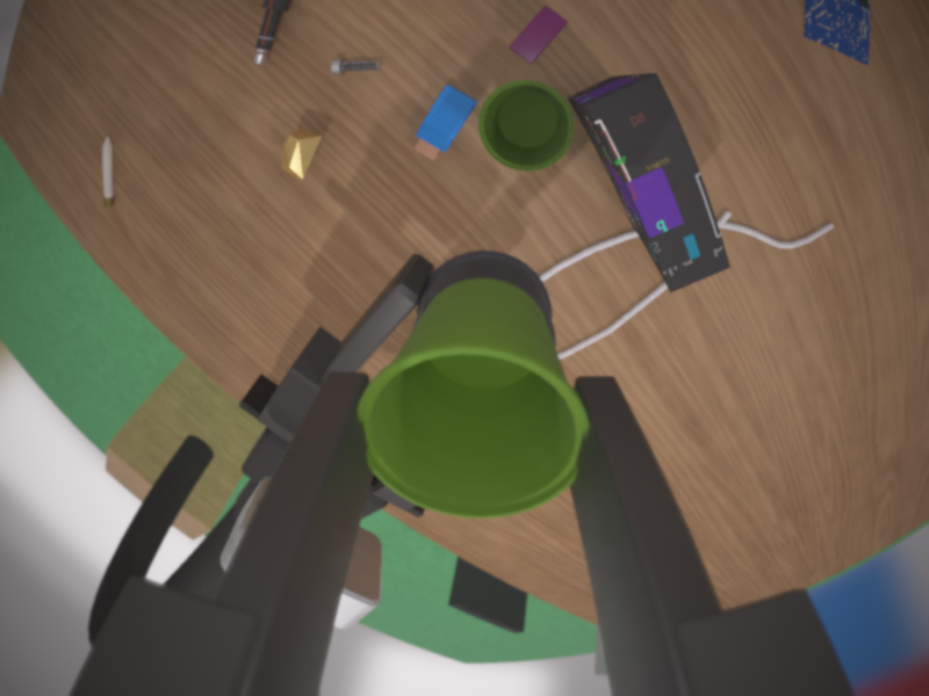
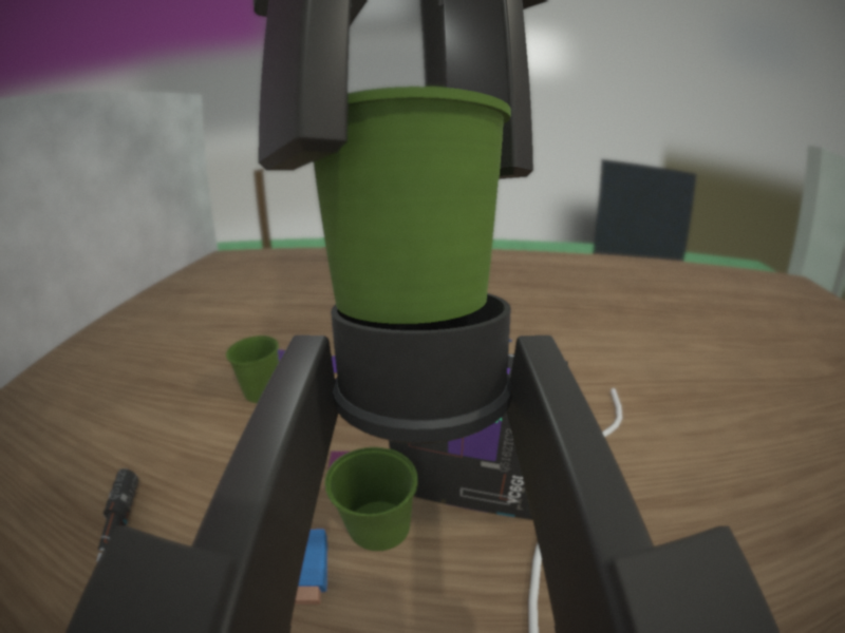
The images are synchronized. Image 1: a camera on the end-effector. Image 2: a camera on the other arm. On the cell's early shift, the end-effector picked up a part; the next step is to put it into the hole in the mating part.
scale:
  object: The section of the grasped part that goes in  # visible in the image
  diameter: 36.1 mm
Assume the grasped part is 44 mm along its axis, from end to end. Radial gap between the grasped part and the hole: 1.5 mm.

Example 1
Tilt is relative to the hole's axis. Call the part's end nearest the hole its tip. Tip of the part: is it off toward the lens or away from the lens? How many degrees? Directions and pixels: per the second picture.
Away from the lens, 3°
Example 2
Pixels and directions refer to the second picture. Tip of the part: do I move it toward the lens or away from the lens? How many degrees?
Toward the lens, 3°
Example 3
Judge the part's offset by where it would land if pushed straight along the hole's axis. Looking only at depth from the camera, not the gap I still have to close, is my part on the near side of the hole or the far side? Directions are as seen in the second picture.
It's on the far side.
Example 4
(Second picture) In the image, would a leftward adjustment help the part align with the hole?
No
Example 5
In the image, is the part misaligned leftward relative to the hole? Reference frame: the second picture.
Yes
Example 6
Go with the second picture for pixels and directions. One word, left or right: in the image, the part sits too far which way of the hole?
left
